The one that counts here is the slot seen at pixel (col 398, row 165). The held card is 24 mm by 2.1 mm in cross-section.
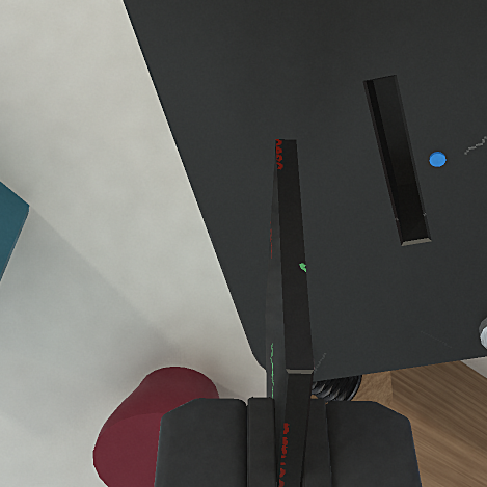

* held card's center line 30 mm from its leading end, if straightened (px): (266, 462)

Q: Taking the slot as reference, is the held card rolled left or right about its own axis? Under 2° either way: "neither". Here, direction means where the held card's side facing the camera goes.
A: right

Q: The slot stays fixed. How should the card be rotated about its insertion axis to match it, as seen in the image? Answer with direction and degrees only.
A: counterclockwise 17.1 degrees

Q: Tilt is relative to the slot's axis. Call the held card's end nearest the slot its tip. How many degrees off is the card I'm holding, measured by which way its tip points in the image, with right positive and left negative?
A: -3.6°
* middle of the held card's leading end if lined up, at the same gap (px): (409, 253)
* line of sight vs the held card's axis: 38.2°
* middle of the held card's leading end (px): (279, 230)
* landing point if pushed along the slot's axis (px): (284, 144)
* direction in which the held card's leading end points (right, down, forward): [-0.03, -0.52, 0.86]

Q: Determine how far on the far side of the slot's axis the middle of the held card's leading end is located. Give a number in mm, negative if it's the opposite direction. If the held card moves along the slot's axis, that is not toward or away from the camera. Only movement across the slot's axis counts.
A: -3.7

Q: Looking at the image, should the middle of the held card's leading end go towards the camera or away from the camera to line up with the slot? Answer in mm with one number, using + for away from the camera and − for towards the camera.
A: 3.7
